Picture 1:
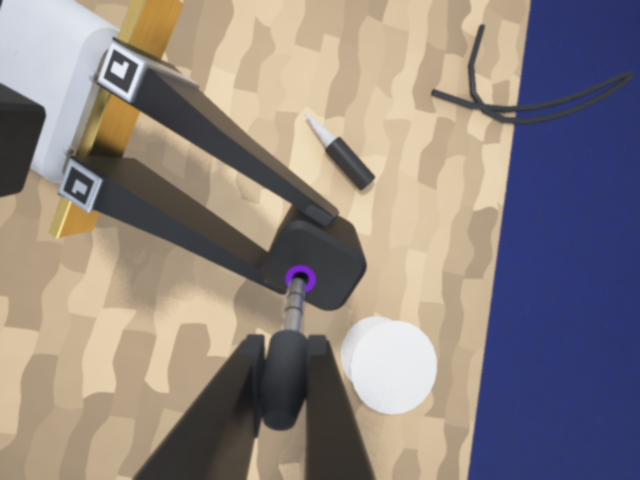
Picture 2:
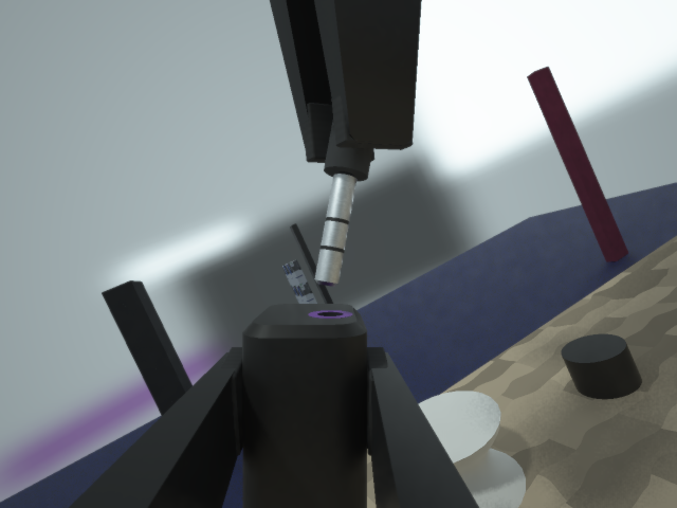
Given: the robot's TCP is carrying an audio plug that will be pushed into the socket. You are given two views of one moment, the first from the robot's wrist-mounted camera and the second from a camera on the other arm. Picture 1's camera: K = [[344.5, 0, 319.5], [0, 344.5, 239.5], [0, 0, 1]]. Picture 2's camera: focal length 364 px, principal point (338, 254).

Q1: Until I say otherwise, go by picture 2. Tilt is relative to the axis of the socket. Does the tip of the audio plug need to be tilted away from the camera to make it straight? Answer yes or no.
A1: yes
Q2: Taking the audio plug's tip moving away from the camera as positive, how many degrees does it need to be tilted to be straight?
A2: 4°
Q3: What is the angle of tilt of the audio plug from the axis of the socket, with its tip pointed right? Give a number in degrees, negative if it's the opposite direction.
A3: -10
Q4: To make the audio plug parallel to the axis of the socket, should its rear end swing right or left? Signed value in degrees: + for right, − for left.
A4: -10
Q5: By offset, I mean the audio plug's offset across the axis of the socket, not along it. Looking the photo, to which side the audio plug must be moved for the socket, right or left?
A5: Right
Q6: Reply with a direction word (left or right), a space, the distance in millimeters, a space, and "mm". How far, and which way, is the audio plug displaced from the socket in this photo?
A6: left 1.1 mm
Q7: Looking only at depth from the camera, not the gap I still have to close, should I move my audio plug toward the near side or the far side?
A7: Toward the far side.
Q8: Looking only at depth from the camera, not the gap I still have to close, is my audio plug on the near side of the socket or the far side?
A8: It's on the near side.
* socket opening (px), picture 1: (300, 279)
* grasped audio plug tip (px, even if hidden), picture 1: (297, 283)
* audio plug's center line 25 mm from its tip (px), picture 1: (290, 332)
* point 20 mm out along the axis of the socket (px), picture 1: (297, 303)
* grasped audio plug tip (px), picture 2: (326, 285)
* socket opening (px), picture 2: (330, 314)
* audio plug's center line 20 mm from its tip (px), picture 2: (339, 210)
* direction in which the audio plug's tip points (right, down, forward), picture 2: [-0.17, 0.98, -0.07]
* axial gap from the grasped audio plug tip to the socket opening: 0.79 cm
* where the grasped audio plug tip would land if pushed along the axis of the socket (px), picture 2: (326, 315)
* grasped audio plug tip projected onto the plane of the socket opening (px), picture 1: (298, 275)
